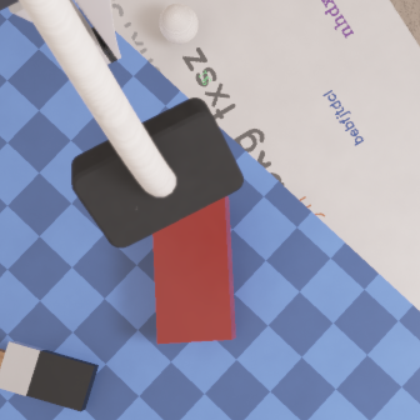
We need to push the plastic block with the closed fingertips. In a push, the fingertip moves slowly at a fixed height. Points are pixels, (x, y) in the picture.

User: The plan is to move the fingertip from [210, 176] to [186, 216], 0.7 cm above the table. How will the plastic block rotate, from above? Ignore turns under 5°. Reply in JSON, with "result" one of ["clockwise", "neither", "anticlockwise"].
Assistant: {"result": "anticlockwise"}

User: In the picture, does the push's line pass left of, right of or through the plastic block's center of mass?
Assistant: Left of it

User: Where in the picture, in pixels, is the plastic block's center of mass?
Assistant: [194, 268]

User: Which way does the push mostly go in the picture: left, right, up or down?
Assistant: down
